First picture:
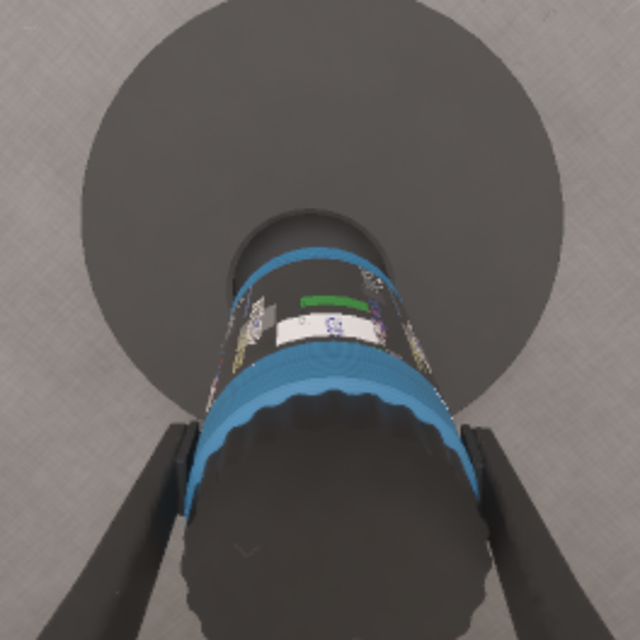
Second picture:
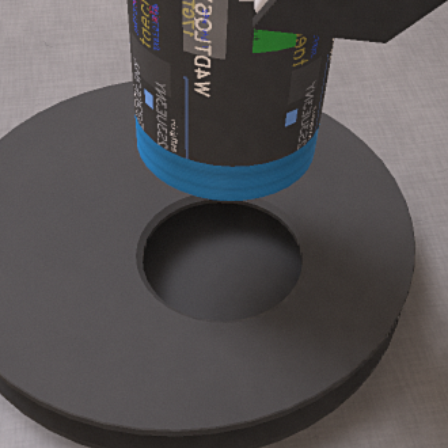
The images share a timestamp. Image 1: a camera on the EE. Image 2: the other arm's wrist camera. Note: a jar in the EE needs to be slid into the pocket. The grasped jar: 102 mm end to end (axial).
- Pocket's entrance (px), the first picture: [310, 291]
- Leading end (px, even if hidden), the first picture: [317, 331]
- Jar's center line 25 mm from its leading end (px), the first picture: [320, 367]
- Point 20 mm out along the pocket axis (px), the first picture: [308, 311]
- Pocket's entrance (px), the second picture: [222, 252]
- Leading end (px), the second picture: [226, 145]
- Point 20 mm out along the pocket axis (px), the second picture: [223, 210]
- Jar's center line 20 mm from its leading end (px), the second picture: [229, 84]
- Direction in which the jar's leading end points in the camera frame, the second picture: [-0.06, 0.61, 0.79]
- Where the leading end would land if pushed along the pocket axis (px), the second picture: [224, 244]
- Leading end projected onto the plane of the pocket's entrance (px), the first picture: [320, 286]
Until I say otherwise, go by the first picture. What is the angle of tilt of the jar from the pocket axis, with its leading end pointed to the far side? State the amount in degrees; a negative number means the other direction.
0
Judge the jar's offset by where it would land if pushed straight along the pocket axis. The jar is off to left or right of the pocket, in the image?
Right
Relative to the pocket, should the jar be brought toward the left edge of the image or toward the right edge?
It should be brought toward the left edge.
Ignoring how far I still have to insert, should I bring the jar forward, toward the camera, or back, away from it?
I should bring it back.
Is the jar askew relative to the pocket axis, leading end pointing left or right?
Left
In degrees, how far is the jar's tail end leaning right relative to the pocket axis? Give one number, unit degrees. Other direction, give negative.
3
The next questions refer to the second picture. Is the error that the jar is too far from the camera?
Yes
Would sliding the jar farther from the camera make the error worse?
Yes
